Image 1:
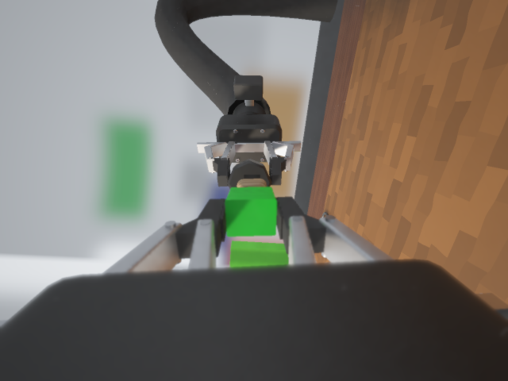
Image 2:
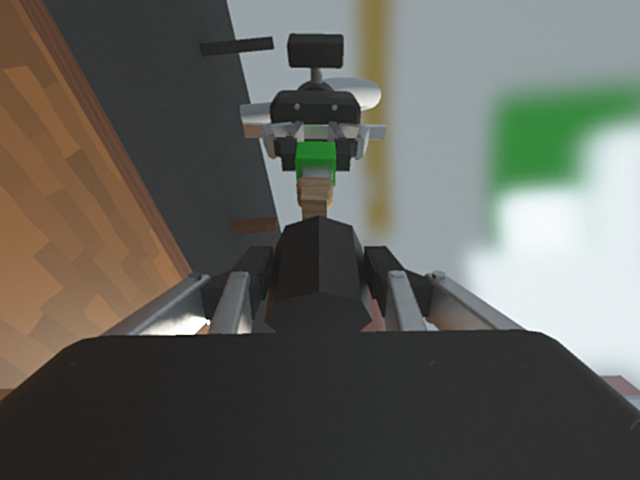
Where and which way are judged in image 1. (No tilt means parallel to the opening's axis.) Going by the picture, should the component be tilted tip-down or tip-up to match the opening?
tip-down

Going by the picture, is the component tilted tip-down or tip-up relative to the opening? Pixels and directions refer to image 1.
tip-up

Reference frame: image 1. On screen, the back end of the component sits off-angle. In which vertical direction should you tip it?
Up
